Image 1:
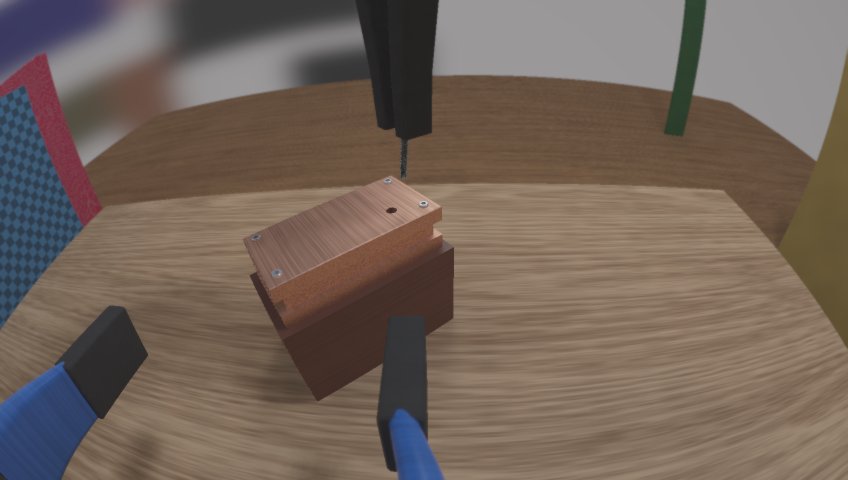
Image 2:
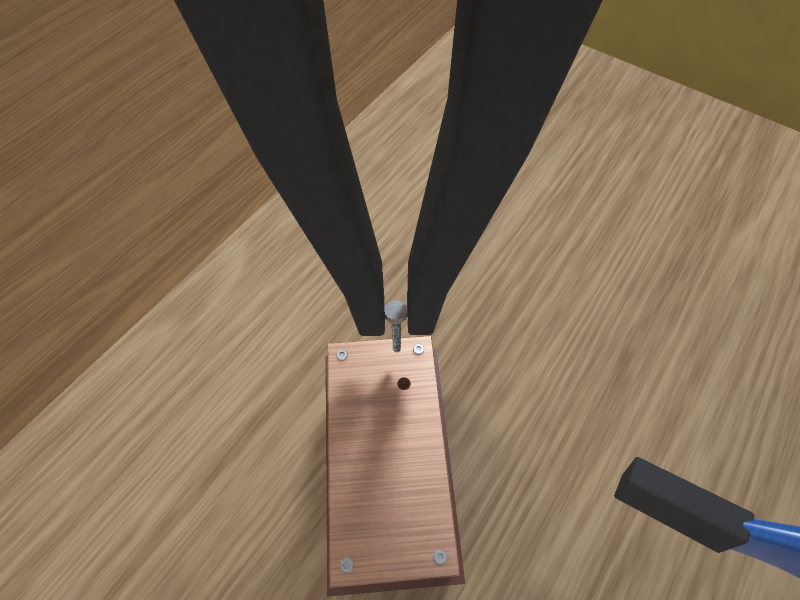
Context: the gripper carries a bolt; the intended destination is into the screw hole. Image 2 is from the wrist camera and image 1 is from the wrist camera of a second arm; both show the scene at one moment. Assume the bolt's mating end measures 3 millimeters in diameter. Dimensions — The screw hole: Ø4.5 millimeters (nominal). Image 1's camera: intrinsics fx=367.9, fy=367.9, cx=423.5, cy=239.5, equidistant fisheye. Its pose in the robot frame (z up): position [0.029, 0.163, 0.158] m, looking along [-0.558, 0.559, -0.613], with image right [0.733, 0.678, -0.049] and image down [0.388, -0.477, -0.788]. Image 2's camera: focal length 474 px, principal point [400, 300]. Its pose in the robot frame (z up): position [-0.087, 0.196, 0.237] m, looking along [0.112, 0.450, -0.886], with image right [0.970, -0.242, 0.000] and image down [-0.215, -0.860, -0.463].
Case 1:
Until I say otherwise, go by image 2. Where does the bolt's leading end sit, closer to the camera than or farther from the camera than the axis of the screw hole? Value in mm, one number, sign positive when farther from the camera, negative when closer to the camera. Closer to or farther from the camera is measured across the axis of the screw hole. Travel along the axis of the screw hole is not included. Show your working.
Image 2: leading end at [396, 348], screw hole at [404, 383]
Image 1: leading end at [403, 177], screw hole at [391, 210]
Let g be the gap along the axis, d the offset away from image 2's camera, and s the offset to the right in image 2
s ≈ -2.5 mm
In image 2 it looks 11.6 mm out along the axis: 0.3 g + 0.95 d + 0.02 s = 11.6
In image 1 it looks 13.3 mm out along the axis: 0.84 g + 0.23 d - 0.49 s = 13.3
Solving: g = 12.1 mm, d = 8.5 mm
Final answer: 8.5
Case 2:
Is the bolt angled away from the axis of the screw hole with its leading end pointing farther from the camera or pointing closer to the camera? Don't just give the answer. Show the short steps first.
If it were straight, the bolt would be seen about 22° from end-on
It's seen about 29° from end-on
Its back end leans 29 - 22 = 7° farther from the camera, so its leading end points closer to the camera
Final answer: Closer
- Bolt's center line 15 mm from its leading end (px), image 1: [404, 143]
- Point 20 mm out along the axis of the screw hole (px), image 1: [386, 168]
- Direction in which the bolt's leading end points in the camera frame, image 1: [-0.06, 0.83, 0.55]
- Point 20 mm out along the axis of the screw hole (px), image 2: [404, 364]
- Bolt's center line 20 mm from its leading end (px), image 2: [396, 317]
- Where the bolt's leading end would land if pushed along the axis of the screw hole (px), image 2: [397, 361]
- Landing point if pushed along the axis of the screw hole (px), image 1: [405, 201]
